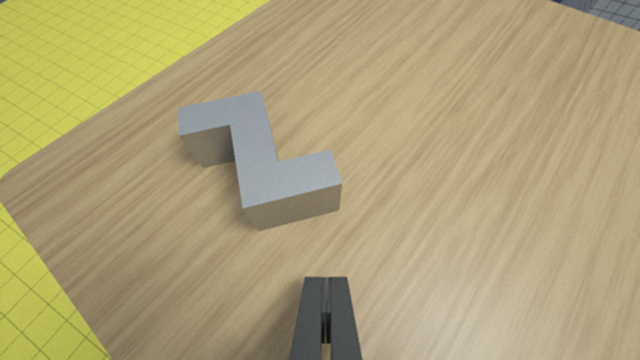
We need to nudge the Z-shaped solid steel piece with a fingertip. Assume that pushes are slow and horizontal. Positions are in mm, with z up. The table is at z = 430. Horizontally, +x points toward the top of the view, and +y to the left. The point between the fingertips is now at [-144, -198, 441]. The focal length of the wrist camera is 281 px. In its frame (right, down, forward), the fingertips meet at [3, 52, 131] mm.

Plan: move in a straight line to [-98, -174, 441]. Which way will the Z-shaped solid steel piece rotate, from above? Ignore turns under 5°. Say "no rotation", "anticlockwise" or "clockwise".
no rotation

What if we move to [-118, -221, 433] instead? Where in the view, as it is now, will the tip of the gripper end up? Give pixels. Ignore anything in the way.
[367, 240]

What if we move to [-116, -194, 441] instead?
[318, 234]
